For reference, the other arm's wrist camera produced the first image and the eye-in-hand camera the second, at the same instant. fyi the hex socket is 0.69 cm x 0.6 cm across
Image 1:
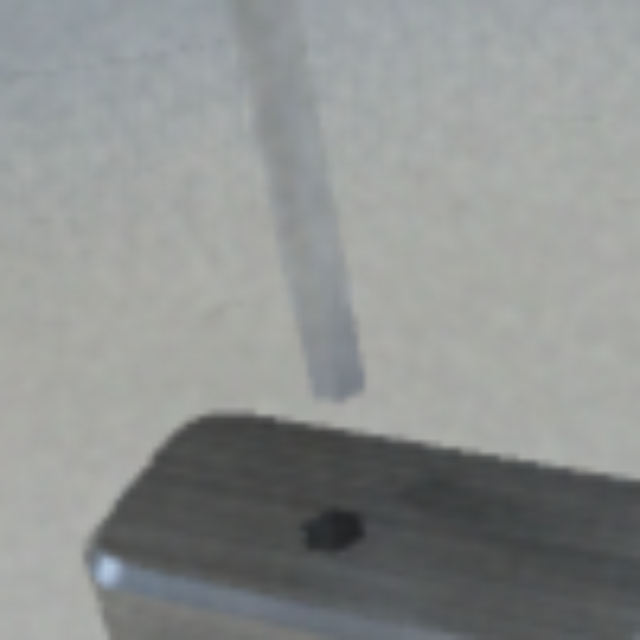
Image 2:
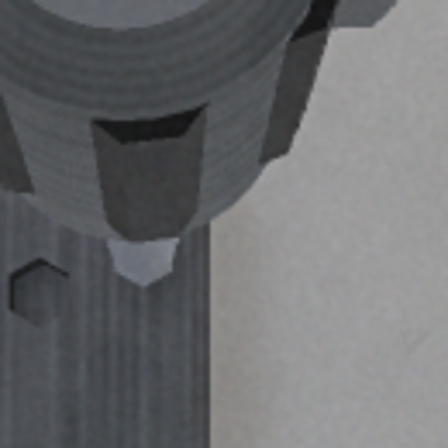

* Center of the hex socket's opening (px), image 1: (332, 531)
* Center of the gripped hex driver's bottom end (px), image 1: (339, 387)
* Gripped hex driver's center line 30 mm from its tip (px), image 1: (284, 115)
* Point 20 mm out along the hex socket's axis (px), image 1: (299, 363)
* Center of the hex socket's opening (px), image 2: (38, 292)
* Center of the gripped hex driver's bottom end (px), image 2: (143, 255)
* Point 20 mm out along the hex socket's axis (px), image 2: (24, 274)
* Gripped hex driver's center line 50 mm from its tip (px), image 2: (138, 169)
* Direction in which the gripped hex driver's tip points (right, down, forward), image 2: [-0.01, 0.18, 0.98]
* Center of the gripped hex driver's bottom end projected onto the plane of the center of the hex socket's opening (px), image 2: (145, 264)
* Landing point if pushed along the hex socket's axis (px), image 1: (352, 461)
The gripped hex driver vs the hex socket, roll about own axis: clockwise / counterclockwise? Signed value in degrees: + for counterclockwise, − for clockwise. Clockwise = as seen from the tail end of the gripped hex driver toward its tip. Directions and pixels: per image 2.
0
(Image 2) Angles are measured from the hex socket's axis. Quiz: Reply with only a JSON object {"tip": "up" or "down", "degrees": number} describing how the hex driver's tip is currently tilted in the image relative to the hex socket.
{"tip": "down", "degrees": 2}
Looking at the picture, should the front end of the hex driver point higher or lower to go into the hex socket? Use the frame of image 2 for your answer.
higher
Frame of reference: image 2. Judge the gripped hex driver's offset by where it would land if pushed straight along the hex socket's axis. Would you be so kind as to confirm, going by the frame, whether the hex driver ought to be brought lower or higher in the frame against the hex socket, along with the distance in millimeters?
Lower, 3 mm
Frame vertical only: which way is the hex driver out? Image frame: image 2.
Toward the top
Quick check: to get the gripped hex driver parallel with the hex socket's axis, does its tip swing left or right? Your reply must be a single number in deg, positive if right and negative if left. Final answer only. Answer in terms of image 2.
1
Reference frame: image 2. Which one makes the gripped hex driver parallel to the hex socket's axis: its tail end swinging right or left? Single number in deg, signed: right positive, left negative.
-1
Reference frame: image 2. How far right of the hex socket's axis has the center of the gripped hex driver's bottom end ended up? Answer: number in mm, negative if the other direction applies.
10
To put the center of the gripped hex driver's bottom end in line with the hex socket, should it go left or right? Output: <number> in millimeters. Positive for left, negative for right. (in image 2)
10
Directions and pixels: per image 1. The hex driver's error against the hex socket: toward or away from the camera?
Away
